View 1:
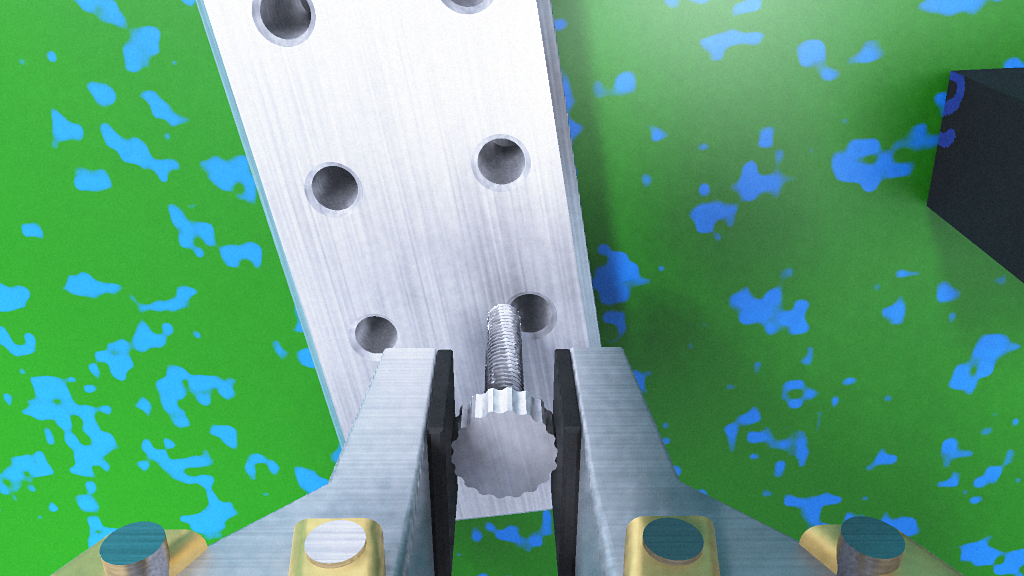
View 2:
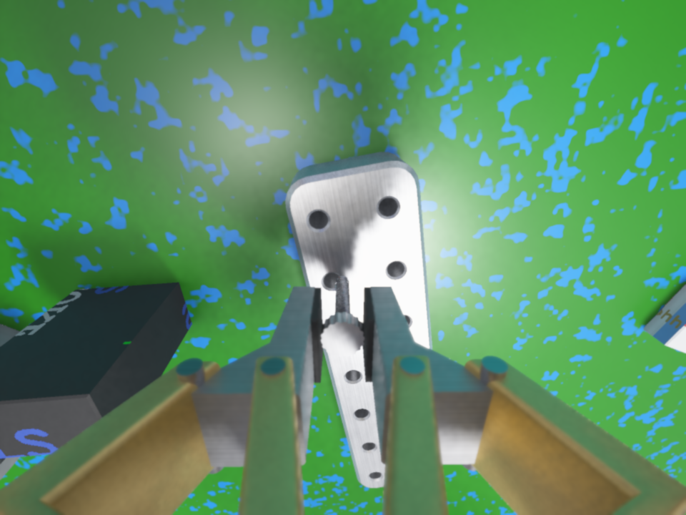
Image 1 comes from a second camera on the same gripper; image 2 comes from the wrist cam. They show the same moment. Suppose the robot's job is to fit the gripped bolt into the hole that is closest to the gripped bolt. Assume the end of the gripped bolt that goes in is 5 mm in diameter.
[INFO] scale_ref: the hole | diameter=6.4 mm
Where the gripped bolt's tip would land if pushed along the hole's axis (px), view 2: (342, 281)
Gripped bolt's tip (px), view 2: (342, 281)
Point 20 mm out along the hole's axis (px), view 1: (527, 391)
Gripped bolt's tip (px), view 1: (503, 317)

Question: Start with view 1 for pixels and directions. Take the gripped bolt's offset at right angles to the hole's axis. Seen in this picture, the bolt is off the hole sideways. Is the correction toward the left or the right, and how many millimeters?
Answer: Toward the right, 3.7 mm

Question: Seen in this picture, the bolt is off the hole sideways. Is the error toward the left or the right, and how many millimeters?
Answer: Toward the left, 3.7 mm

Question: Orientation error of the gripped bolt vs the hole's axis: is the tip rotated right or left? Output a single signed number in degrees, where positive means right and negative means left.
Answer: -2
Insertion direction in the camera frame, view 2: [-0.05, -0.44, 0.90]
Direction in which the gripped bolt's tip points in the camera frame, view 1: [-0.01, -0.44, 0.90]
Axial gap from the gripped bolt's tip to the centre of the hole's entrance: 0.2 mm
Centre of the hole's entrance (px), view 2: (332, 281)

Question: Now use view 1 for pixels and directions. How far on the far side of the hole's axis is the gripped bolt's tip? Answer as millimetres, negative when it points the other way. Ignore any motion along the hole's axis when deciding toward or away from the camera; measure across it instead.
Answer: 0.4
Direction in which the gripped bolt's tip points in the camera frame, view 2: [-0.01, -0.44, 0.90]
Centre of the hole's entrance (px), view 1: (529, 316)
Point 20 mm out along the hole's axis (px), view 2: (333, 314)
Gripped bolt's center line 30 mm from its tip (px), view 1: (504, 442)

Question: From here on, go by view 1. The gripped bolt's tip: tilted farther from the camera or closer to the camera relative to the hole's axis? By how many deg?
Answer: 0 deg
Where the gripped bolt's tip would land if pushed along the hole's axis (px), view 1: (503, 317)

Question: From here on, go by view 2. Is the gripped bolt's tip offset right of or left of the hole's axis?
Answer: Right

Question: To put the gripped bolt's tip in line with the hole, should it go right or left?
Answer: Left
